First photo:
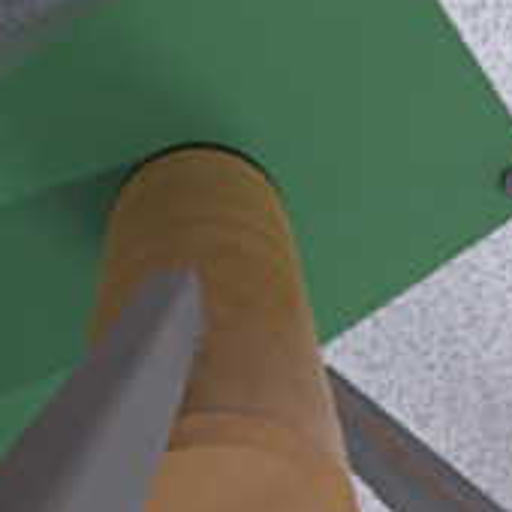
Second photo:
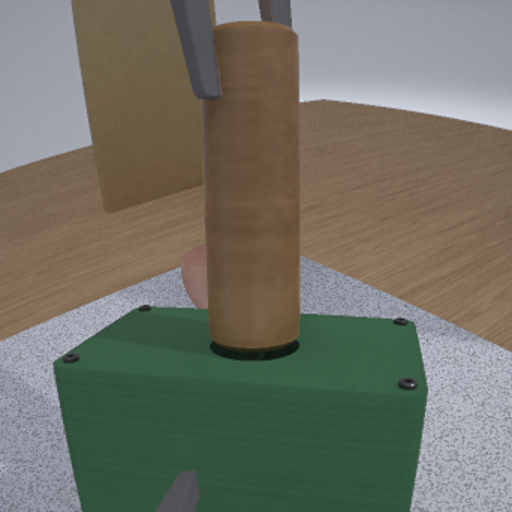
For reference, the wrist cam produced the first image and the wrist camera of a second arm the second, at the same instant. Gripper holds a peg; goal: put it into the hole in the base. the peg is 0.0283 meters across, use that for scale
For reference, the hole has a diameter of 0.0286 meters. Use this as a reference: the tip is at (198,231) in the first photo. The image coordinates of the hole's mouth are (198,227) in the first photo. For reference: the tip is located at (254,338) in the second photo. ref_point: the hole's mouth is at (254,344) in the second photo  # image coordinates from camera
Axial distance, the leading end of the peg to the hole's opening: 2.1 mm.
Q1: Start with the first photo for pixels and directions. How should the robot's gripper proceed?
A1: It's lined up and straight, so slide it straight in.
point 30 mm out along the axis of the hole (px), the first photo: (200,295)
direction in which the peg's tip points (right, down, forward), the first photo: [-0.13, -0.21, 0.97]
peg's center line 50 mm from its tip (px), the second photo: (251,177)
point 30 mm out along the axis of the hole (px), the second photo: (253,250)
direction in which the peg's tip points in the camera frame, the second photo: [0.02, 0.93, 0.37]
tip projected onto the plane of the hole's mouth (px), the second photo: (254,344)
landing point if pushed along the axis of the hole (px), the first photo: (198,227)
